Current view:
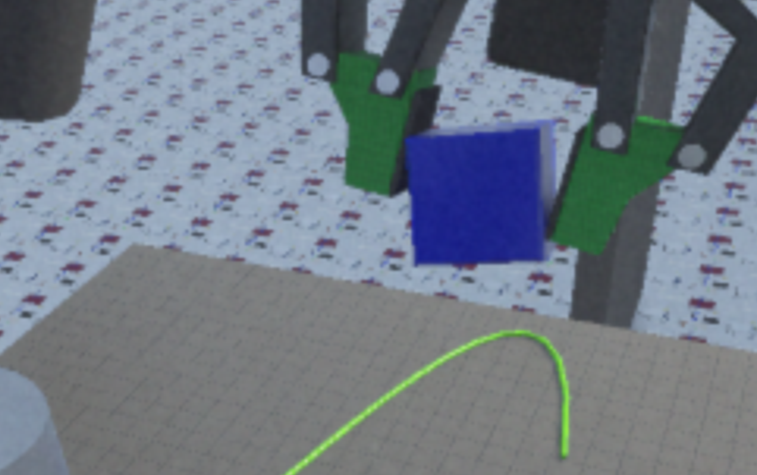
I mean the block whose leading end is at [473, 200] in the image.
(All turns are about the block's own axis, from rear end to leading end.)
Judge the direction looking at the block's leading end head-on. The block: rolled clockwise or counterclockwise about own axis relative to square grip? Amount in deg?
Counterclockwise, 18 deg
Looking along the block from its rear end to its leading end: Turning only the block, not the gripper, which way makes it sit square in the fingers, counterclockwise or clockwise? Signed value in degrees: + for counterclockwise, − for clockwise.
+18
